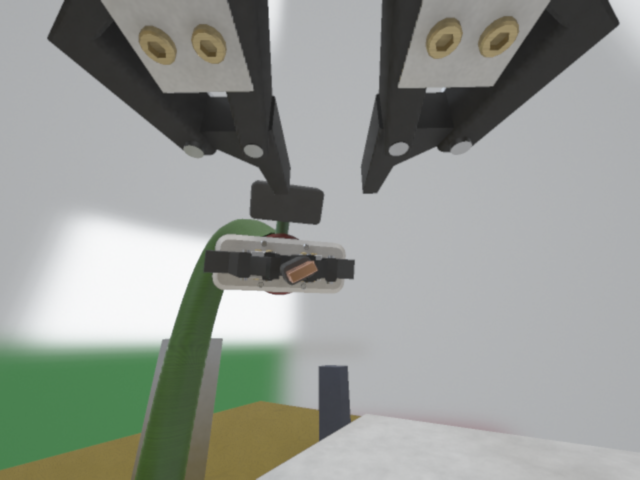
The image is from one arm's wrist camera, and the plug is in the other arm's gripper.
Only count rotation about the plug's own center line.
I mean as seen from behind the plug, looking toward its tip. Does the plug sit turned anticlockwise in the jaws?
No

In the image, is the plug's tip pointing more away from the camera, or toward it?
Toward

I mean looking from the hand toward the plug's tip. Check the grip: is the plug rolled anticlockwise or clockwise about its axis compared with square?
Clockwise

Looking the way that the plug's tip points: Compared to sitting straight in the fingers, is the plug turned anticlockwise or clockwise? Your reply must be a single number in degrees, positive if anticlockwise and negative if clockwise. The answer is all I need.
-29

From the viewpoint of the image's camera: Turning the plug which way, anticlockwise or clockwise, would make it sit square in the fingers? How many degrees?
29 degrees clockwise
